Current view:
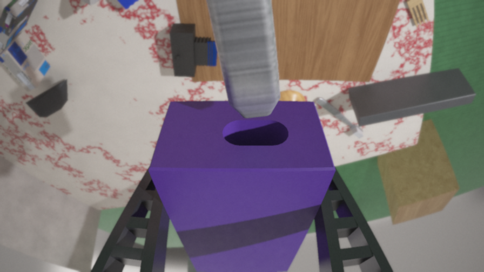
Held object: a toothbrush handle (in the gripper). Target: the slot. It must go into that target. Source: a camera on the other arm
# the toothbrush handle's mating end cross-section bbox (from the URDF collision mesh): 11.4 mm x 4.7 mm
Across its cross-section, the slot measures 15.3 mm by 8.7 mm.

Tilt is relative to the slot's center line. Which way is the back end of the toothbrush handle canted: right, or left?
It's canted left.

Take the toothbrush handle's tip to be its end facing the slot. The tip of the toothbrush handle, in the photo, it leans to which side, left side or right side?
right

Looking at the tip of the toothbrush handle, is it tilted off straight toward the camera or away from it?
Toward

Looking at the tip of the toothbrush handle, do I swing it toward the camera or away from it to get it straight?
Away

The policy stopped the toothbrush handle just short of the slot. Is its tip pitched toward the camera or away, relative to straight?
Its tip is pitched toward the camera.

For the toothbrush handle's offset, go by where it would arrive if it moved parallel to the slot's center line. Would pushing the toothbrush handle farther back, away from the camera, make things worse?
Yes
